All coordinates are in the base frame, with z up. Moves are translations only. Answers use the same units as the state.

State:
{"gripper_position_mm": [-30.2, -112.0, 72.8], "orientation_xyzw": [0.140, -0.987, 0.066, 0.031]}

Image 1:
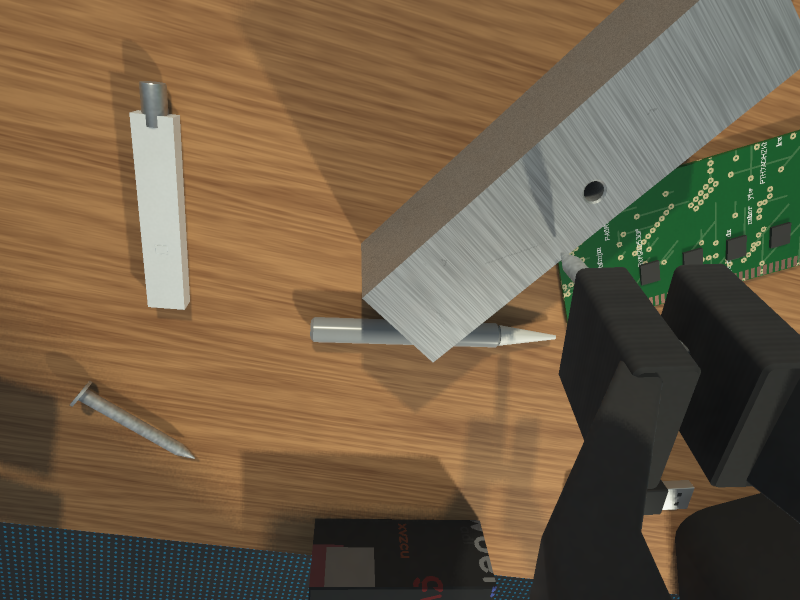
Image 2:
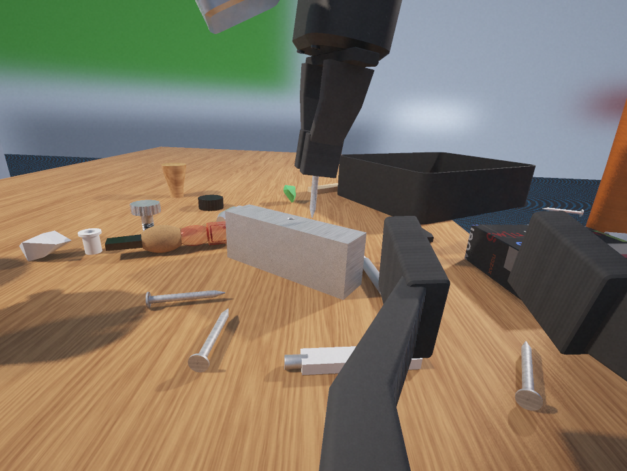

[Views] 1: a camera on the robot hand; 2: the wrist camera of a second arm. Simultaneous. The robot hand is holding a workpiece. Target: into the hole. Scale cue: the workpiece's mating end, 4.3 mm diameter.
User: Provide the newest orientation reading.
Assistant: [0.140, -0.987, 0.066, 0.031]

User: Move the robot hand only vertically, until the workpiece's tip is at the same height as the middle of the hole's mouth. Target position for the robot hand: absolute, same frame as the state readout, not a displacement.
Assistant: [-30.2, -112.0, 70.6]
